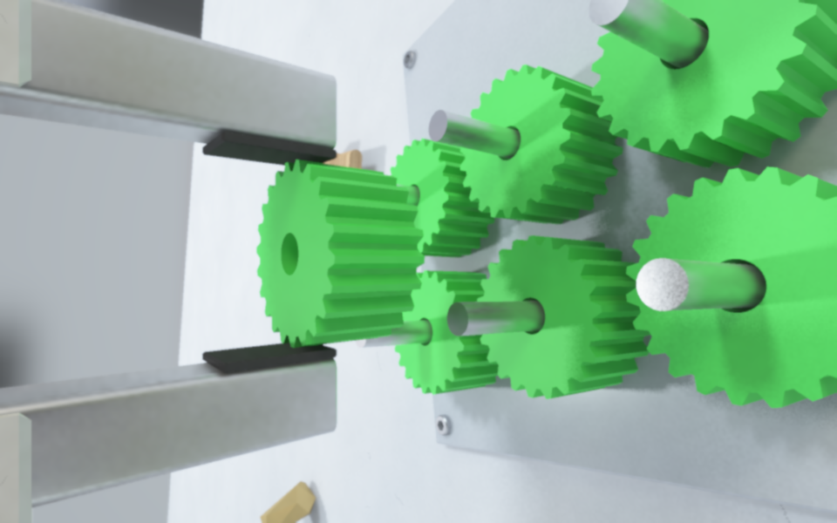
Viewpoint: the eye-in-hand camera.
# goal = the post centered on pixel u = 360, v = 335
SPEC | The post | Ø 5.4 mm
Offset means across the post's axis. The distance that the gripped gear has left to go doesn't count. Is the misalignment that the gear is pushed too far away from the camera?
No
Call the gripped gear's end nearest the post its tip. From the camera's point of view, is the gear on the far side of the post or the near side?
The near side
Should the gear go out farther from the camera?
Yes
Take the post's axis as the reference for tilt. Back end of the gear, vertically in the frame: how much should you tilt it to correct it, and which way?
2°, up
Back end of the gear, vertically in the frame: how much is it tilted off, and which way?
2°, down
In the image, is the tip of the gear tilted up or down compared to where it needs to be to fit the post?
up
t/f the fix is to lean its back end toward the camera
false
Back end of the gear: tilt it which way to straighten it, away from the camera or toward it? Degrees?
Away from the camera, 4°
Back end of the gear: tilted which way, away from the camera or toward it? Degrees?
Toward the camera, 4°
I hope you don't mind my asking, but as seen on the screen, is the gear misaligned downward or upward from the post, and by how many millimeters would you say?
Upward, 15 mm
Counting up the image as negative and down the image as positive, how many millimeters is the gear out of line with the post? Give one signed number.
-15 mm
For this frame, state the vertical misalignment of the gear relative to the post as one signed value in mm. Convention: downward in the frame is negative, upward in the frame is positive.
+15 mm
